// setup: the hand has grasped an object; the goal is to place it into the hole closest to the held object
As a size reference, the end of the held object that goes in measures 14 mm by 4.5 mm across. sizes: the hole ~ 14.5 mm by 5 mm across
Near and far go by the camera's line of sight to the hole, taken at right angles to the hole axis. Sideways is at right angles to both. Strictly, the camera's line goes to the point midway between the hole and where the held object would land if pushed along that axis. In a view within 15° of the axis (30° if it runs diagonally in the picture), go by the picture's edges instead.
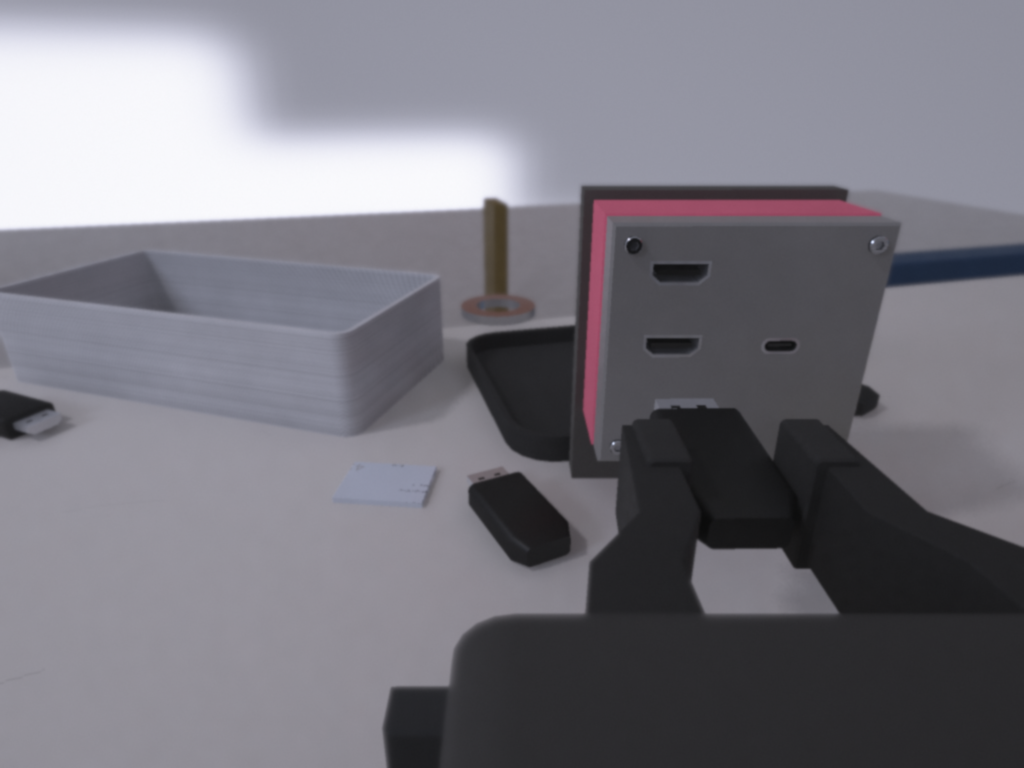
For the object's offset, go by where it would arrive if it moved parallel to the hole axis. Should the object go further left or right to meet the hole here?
right
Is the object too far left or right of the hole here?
left
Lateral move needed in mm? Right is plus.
6 mm
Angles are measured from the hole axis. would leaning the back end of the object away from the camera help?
no
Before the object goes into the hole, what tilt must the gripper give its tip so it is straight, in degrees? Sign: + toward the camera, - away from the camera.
-3°
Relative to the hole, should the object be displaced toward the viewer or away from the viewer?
Toward the viewer
